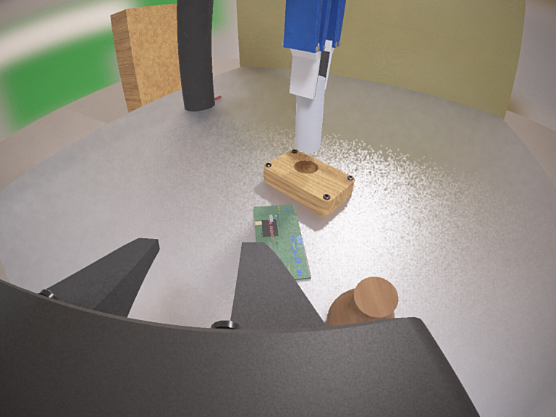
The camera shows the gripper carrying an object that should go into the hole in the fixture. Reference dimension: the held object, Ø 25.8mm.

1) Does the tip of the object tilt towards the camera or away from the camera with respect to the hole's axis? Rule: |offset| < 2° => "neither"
neither

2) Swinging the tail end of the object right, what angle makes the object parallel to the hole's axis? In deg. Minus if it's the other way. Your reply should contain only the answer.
0.0
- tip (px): (307, 146)
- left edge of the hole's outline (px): (293, 165)
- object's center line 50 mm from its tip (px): (310, 99)
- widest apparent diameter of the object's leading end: 25 px
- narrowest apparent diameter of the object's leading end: 12 px
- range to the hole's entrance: 27.6 cm
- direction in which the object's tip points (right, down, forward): [0.03, 0.81, 0.58]
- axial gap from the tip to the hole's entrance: 24.8 mm
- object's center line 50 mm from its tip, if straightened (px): (310, 99)
